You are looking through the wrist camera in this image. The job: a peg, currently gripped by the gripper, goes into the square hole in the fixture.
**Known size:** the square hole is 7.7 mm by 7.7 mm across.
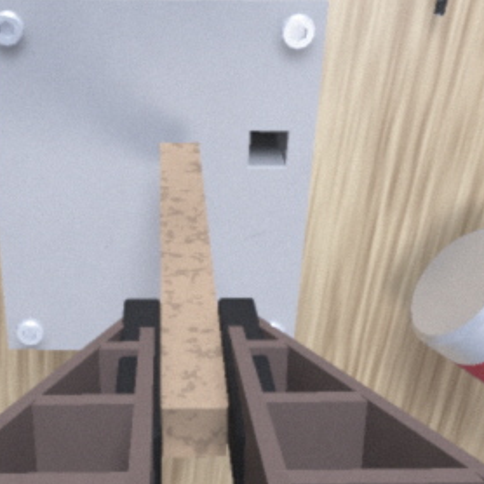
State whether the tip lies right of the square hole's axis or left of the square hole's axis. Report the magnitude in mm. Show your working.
Tip at (179, 159), square hole at (268, 149)
Gap along the axis ≈ 6.4 mm
Pushed straight in, it lands at (178, 147)
Its miss has a component of 87.6 px left
Scale that way ≈ 4.92 px/mm
Offset = 87.6 / 4.92 = 17.8 mm
=> left, 17.8 mm

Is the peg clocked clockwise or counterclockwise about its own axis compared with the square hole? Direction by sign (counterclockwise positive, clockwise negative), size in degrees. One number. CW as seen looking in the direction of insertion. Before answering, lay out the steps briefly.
Across its tip, its midline runs from (160, 160) to (198, 159)
Matched to the square hole, that would run from (160, 159) to (198, 160)
So it's rolled about 1° counterclockwise
=> 1

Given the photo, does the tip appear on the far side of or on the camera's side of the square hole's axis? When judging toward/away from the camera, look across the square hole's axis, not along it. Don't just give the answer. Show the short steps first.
Tip at (179, 159), square hole at (268, 149)
Gap along the axis ≈ 6.4 mm
Pushed straight in, it lands at (178, 147)
Its miss has a component of 18.1 px towards the camera
Scale that way ≈ 4.55 px/mm
Offset = 18.1 / 4.55 = 4.0 mm
=> camera's side

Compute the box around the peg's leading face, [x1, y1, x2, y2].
[160, 141, 198, 177]

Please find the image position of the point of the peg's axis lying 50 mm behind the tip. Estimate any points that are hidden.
(186, 293)

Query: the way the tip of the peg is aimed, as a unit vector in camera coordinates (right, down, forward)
[0.00, -0.48, 0.88]

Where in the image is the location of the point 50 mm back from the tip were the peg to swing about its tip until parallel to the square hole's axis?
(186, 293)

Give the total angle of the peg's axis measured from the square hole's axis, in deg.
0°
